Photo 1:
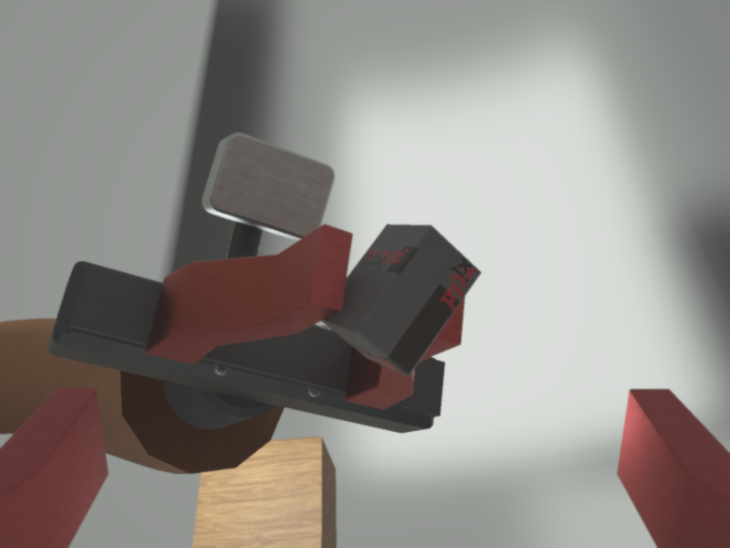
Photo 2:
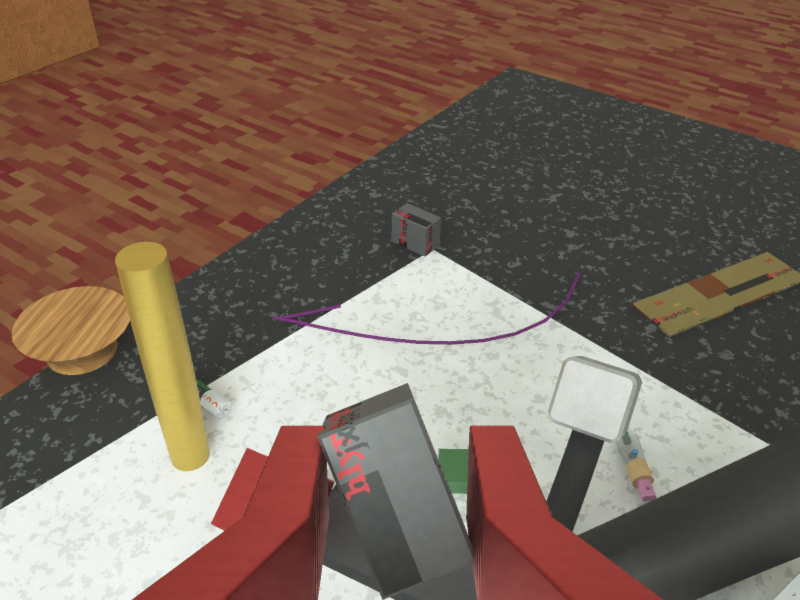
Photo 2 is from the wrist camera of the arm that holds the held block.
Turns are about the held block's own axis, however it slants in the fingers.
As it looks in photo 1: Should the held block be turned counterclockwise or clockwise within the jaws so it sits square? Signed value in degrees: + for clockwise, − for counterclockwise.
-22

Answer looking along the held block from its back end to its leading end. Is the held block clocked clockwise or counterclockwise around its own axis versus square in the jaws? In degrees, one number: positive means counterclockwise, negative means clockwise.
22

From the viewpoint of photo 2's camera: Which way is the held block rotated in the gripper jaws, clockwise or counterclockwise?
Counterclockwise

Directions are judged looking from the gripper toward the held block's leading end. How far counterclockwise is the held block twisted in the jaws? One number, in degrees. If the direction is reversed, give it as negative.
22
